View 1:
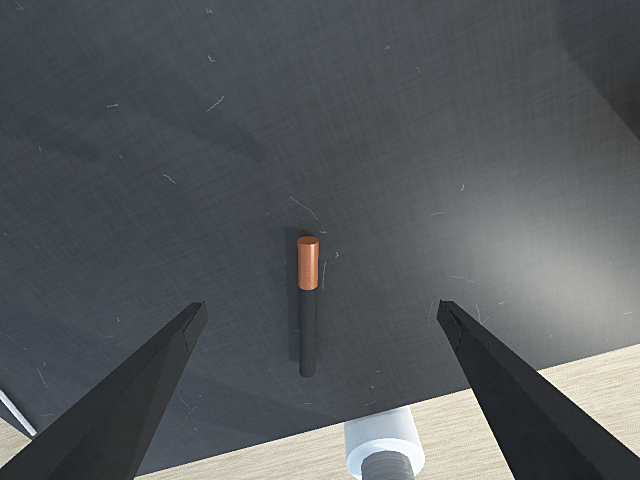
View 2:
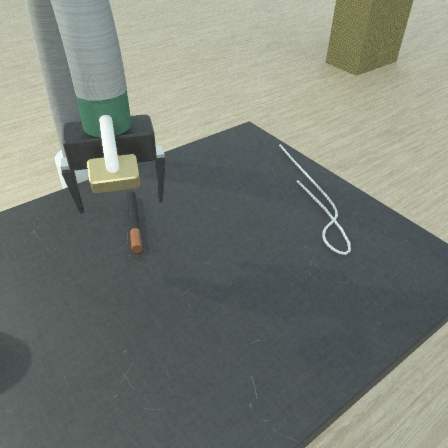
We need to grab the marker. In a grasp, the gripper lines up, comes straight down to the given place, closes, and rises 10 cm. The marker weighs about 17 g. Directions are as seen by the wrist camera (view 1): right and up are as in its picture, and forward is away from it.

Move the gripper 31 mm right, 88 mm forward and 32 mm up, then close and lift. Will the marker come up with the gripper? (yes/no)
no

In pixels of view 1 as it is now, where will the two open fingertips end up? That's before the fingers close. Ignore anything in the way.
(295, 238) and (428, 238)

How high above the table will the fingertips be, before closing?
8 mm
